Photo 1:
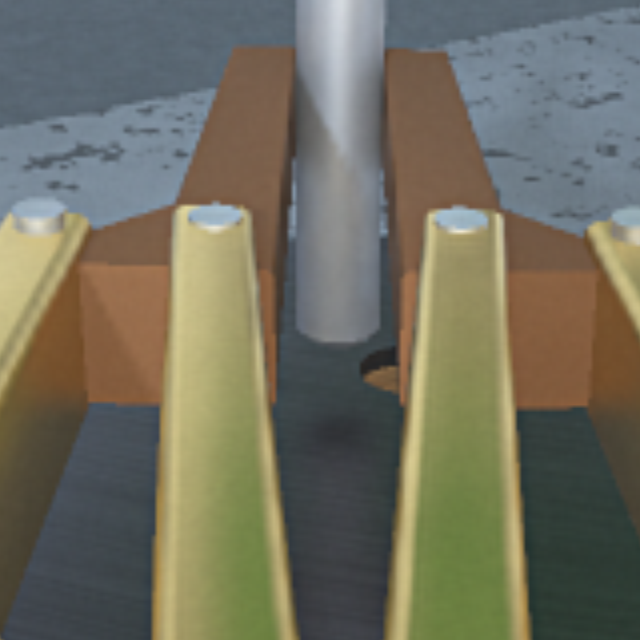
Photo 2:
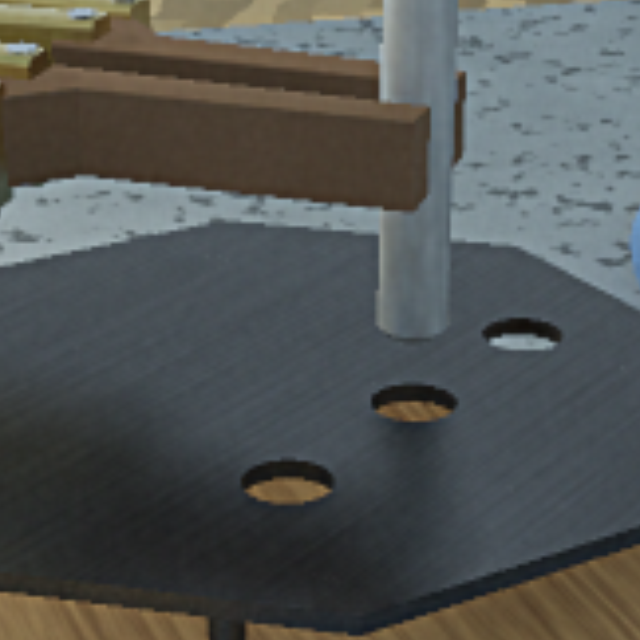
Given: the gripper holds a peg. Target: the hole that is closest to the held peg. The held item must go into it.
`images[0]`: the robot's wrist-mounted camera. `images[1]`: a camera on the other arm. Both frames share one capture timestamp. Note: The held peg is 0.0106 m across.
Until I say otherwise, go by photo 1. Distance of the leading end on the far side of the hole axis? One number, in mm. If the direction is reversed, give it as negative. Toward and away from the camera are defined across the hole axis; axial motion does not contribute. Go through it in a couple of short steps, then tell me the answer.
Photo 1: leading end at (337, 334), hole at (409, 369)
Photo 2: leading end at (412, 333), hole at (414, 402)
Let g be the gap along the axis, d the offset away from photo 1's camera, and s the offset to the right in photo 1
s ≈ -9.2 mm
In photo 1 it looks 4.1 mm out along the axis: 0.88 g + 0.48 d + 0.01 s = 4.1
In photo 2 it looks -0.6 mm across the axis (right is positive): 0.95 d - 0.31 s = -0.6
Solving: g = 6.7 mm, d = -3.6 mm
Final answer: -3.6
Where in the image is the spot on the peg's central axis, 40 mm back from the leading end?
(340, 30)
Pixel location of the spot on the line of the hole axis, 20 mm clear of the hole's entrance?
(412, 229)
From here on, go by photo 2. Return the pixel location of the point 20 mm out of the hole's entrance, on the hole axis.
(417, 275)
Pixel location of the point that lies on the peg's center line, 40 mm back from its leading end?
(419, 70)
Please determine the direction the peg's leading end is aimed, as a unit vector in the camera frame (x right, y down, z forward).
[-0.01, 0.86, 0.52]
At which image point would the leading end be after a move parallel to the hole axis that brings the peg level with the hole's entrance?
(411, 374)
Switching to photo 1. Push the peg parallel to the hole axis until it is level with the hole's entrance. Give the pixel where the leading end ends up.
(338, 380)
